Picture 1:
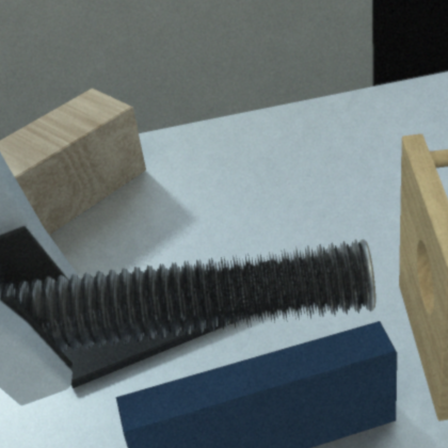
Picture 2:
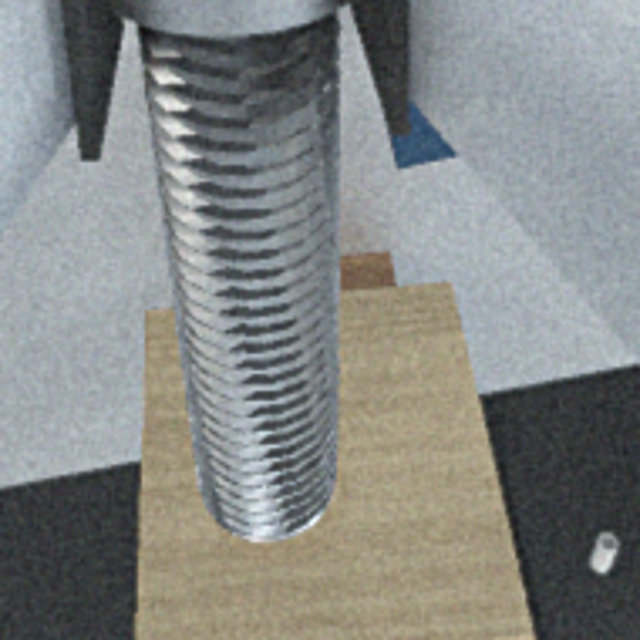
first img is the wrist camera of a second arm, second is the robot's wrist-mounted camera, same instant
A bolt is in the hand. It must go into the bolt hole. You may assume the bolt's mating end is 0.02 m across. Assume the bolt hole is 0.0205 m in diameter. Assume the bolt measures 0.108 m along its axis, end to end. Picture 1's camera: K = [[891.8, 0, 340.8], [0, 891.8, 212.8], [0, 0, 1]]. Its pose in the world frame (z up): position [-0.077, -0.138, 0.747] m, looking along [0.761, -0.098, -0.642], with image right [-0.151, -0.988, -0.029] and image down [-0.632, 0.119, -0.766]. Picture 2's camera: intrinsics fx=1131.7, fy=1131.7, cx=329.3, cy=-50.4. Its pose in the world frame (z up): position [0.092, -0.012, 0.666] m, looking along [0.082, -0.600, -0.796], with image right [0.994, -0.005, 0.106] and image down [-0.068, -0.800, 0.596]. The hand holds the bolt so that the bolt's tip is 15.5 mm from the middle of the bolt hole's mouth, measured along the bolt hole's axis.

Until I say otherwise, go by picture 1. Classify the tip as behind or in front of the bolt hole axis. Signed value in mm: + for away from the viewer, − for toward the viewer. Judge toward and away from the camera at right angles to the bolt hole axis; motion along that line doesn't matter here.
-4.6
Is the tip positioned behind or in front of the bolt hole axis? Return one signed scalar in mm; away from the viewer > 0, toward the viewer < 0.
-4.6
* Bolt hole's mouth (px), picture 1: [425, 277]
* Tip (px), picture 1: [369, 274]
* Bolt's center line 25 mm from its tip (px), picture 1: [276, 286]
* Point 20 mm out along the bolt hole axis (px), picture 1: [352, 286]
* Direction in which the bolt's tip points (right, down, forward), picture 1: [0.99, -0.12, 0.09]
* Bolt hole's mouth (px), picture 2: [279, 495]
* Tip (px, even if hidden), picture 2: [268, 475]
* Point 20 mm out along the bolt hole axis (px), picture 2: [275, 423]
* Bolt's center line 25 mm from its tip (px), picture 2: [261, 372]
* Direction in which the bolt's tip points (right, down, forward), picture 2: [0.00, 0.80, 0.60]
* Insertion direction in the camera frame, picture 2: [0.01, 0.80, 0.60]
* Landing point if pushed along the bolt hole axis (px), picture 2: [272, 529]
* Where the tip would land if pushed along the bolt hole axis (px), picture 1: [426, 267]
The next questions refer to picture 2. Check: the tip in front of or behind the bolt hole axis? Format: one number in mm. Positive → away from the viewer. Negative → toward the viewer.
-5.1
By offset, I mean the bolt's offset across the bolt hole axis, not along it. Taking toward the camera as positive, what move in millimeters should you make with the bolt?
-5.1 mm
